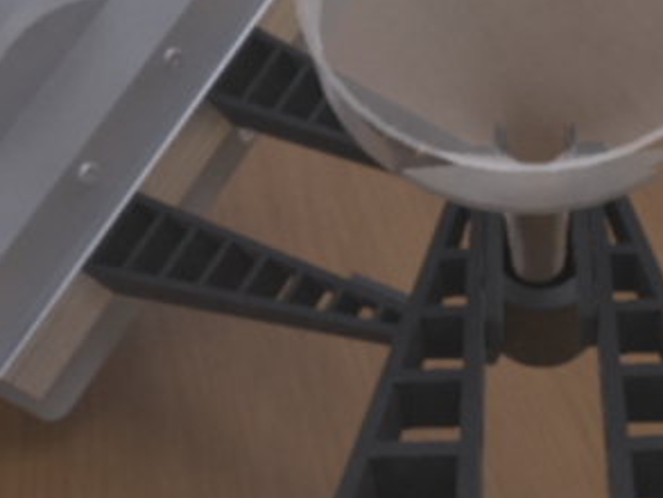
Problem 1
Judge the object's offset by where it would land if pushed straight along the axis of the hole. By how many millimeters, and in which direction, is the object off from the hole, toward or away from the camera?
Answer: 2.6 mm toward the camera
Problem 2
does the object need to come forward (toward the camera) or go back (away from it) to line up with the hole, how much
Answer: back, 2.6 mm
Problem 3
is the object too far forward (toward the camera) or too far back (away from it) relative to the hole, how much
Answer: too far forward, 2.6 mm
